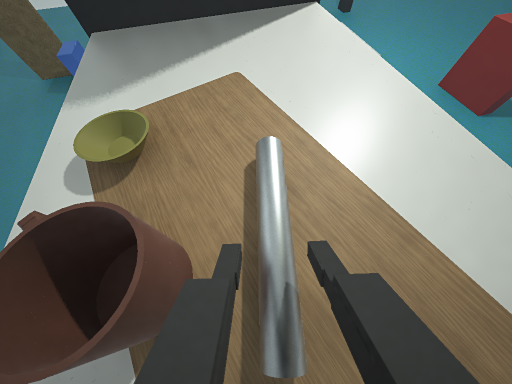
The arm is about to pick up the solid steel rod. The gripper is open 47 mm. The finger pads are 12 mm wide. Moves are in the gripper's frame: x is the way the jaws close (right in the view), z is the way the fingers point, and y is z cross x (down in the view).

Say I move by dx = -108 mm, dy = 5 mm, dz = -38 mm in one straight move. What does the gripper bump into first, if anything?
The mug

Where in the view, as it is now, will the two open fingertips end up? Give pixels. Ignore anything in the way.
[35, 306] and [122, 304]

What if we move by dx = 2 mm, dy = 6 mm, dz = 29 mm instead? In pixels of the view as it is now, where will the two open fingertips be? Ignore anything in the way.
[247, 237] and [300, 235]

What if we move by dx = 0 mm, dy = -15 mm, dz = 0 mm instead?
[240, 231] and [308, 229]
